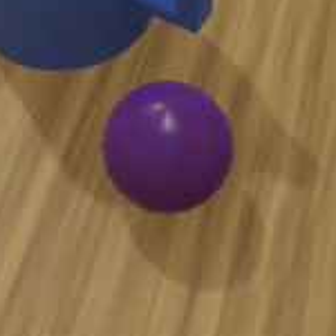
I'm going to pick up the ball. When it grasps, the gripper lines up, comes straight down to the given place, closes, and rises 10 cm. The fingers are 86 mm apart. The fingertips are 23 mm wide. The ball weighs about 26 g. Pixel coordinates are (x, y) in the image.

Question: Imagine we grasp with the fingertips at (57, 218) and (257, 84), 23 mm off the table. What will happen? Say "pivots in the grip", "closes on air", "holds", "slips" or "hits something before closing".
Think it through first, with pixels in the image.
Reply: Way in: clear.
The fingers overlap it by 20 mm from their tips.
Width at the pads: 43 mm
Once gripped, the pads press on it about 10° from head-on.
Weight: about 26 g
Center of mass: (167, 147), 1 mm horizontally from the middle of where it's gripped
The pads can hold that.
Answer: holds
